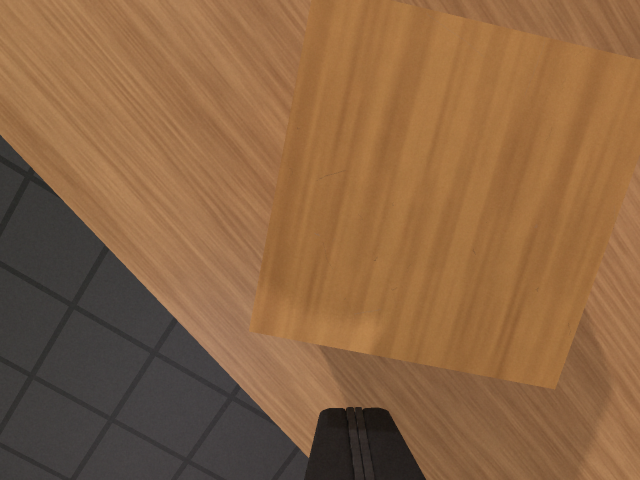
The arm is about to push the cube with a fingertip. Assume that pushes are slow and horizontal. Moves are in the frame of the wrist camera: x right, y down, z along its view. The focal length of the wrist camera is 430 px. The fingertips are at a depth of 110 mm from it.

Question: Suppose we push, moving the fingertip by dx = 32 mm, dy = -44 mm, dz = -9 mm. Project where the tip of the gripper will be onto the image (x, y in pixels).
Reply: (492, 243)

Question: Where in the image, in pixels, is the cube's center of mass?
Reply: (410, 189)

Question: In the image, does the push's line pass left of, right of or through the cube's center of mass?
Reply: Right of it

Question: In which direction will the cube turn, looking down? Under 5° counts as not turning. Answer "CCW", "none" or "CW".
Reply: CCW
